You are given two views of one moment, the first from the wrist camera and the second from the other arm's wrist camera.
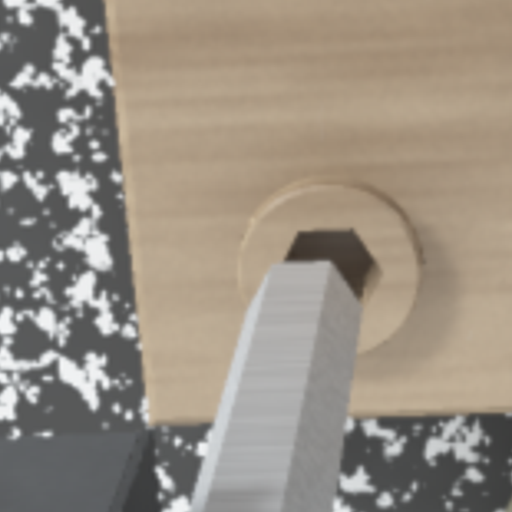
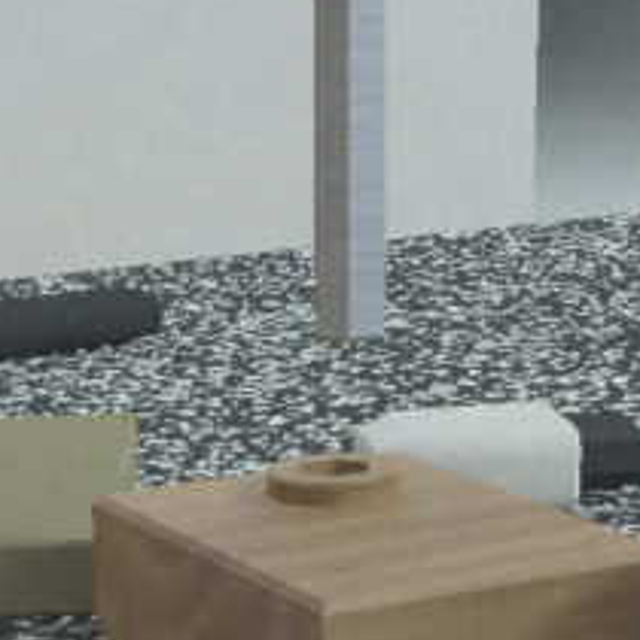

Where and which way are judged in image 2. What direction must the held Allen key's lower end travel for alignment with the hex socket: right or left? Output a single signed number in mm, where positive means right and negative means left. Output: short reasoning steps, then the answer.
Leading end at (350, 336), hex socket at (333, 467)
Gap along the axis ≈ 16.5 mm
Pushed straight in, it lands at (350, 471)
Its miss has a component of 16.5 px right
Scale that way ≈ 8.3 px/mm
Offset = 16.5 / 8.3 = 2.0 mm
Answer: -2.0
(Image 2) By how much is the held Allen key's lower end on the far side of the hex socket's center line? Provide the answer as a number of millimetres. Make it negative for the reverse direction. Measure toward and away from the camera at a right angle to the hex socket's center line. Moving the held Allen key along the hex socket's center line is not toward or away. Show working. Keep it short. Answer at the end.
Image 2: leading end at (350, 336), hex socket at (333, 467)
Image 1: leading end at (305, 307), hex socket at (329, 275)
Let g be the gap along the axis, d the offset away from image 2's camera, and s the offset to the right in image 2
s ≈ 2.0 mm
In image 2 it looks 15.5 mm out along the axis: 0.97 g + 0.23 d = 15.5
In image 1 it looks 3.0 mm out along the axis: 0.33 g + 0.91 d - 0.24 s = 3.0
Solving: g = 16.5 mm, d = -2.2 mm
Answer: -2.2
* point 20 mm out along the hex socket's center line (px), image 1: (312, 357)
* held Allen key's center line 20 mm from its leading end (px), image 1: (284, 402)
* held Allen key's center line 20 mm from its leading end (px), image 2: (349, 165)
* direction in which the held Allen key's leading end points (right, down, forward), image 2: [0.06, 0.93, 0.36]
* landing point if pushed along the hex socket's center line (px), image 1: (319, 243)
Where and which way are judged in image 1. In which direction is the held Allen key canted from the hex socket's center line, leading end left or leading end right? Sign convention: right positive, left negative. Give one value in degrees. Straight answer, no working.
0
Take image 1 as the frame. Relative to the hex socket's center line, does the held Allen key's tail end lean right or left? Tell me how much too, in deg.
0 degrees
